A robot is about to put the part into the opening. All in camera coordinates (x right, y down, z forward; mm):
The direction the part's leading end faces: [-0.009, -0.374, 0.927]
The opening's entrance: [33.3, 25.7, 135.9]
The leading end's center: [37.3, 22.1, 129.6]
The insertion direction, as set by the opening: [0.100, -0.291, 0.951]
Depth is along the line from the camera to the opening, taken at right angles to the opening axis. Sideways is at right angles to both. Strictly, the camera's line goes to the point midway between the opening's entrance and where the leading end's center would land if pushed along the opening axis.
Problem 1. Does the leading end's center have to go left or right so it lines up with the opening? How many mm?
left, 6 mm

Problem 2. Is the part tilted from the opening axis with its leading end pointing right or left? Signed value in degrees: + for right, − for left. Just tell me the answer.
-4

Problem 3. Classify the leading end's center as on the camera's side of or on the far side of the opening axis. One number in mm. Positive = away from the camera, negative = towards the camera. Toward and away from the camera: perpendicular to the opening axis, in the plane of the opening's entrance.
-3

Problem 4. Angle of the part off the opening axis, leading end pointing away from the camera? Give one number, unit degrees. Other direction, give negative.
-7
